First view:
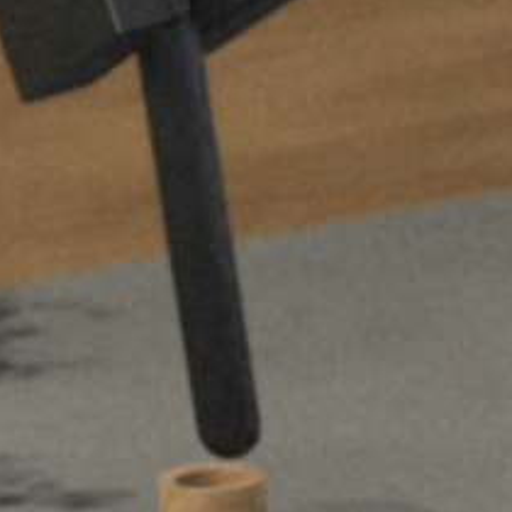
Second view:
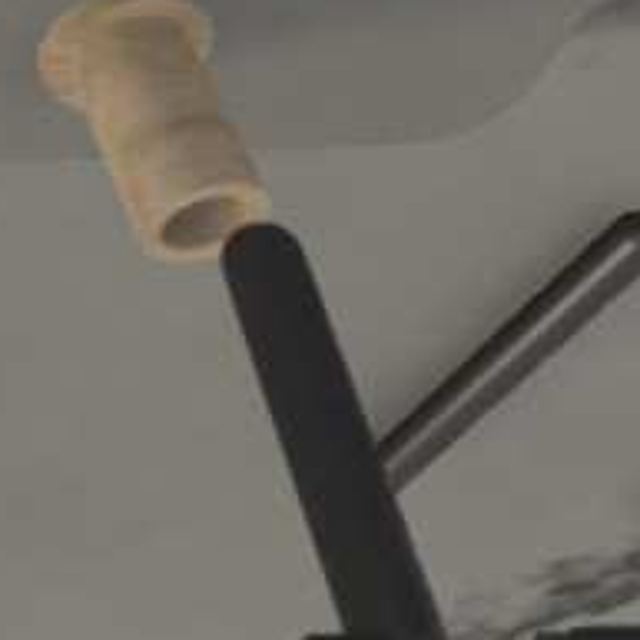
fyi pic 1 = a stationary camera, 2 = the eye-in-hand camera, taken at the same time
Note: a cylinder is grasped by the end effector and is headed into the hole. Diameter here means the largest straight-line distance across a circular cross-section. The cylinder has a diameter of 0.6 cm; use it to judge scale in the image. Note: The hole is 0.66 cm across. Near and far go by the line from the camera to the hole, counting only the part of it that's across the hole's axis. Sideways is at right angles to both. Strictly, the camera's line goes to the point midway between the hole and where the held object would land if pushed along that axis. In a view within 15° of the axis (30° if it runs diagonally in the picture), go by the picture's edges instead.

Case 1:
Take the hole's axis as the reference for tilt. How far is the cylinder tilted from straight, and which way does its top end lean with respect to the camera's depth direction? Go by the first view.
4 degrees, top end toward the camera
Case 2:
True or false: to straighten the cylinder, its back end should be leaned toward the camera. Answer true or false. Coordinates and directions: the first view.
false
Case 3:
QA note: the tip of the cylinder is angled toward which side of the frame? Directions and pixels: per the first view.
Right
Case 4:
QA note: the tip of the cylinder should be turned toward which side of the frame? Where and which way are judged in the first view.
Left
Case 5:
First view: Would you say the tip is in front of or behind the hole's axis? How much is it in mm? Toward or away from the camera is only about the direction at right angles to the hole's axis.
2.0 mm behind
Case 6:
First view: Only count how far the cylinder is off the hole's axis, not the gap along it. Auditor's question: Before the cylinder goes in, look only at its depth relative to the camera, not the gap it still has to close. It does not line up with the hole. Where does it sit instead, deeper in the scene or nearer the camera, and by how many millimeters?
Deeper in the scene, 2.0 mm
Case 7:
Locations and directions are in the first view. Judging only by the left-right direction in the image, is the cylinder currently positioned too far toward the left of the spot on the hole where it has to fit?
No
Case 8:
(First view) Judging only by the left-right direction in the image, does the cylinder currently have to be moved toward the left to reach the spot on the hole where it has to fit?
Yes
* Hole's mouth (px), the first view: [211, 476]
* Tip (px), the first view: [233, 457]
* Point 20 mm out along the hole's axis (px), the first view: [194, 261]
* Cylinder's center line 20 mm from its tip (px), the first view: [200, 247]
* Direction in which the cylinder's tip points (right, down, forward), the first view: [0.16, 0.98, 0.13]
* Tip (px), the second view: [251, 229]
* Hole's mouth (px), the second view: [206, 224]
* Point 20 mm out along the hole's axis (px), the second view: [318, 467]
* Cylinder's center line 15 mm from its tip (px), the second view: [315, 411]
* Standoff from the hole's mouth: 1.2 mm
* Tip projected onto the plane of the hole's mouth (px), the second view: [245, 216]
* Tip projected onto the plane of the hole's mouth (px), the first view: [234, 469]
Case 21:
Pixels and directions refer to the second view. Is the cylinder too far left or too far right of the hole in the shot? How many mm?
Right, 2.8 mm
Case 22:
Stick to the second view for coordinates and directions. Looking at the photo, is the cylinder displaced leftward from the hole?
No
